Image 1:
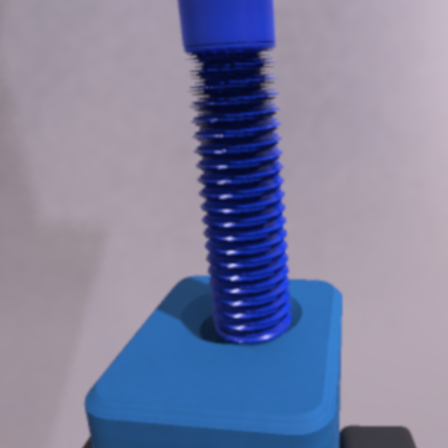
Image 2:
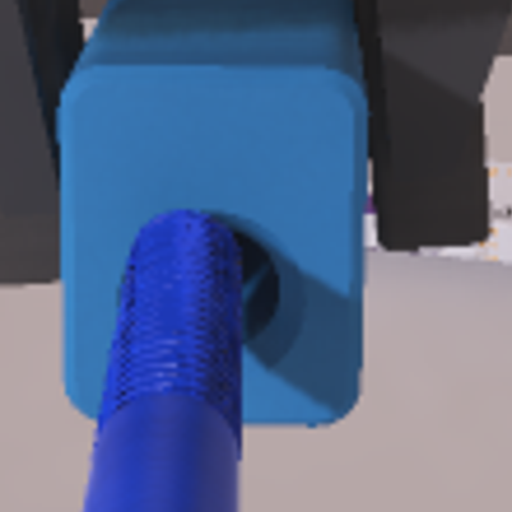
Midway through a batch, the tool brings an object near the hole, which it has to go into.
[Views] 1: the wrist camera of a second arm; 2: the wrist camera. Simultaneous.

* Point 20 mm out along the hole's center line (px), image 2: (193, 450)
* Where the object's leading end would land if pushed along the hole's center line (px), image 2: (185, 259)
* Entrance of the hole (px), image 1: (241, 312)
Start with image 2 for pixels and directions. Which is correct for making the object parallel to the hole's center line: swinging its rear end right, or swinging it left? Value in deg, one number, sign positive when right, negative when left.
-2
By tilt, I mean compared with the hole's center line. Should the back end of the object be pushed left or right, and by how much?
Left, 2°
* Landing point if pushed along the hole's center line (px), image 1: (253, 326)
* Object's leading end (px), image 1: (253, 324)
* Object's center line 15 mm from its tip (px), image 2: (175, 361)
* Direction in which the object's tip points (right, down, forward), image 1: [0.05, 0.94, 0.34]
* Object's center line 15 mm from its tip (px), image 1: (241, 180)
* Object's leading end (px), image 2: (185, 261)
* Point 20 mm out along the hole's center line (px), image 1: (231, 123)
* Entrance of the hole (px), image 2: (212, 300)
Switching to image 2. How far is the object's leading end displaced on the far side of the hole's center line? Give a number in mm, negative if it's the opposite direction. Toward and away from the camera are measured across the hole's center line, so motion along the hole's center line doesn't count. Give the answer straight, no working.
-2.7
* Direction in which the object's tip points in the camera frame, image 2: [-0.02, -0.21, 0.98]
